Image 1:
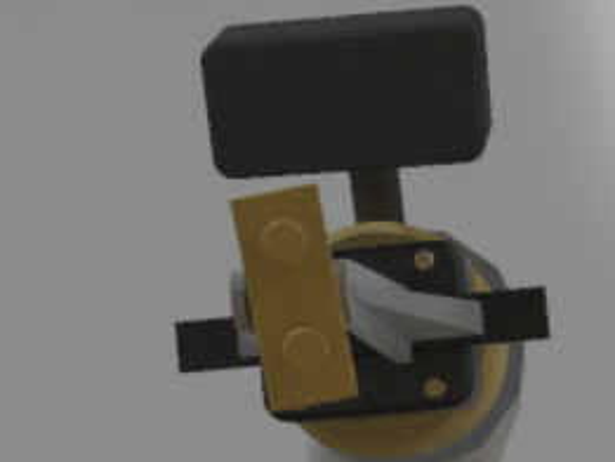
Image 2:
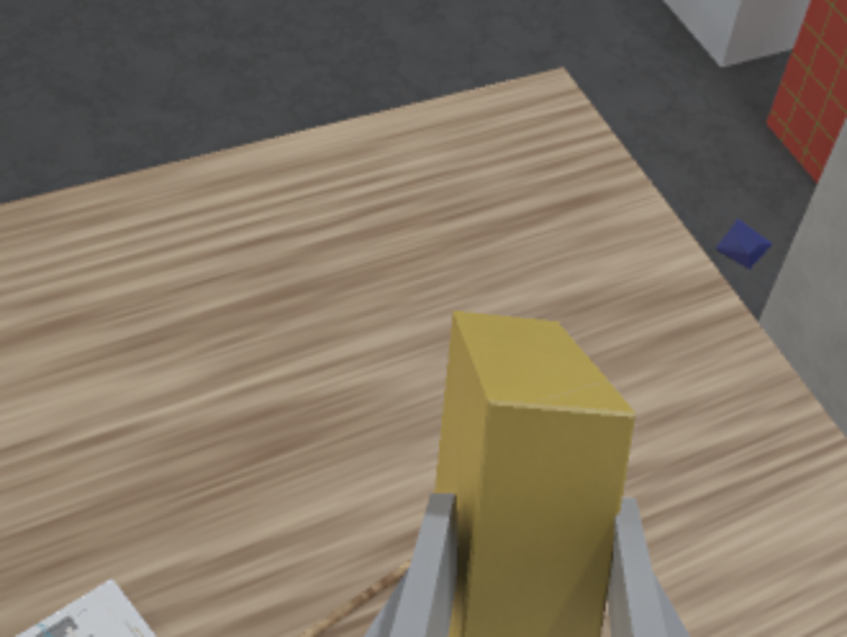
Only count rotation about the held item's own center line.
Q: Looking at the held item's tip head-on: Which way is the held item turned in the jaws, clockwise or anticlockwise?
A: anticlockwise
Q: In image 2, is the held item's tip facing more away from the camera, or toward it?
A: away
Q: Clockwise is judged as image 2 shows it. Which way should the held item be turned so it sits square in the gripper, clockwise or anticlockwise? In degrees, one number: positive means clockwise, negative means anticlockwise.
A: -5.7
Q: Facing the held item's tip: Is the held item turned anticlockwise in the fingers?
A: yes
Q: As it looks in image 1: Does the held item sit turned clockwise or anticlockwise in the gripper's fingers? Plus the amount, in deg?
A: anticlockwise, 5.7°
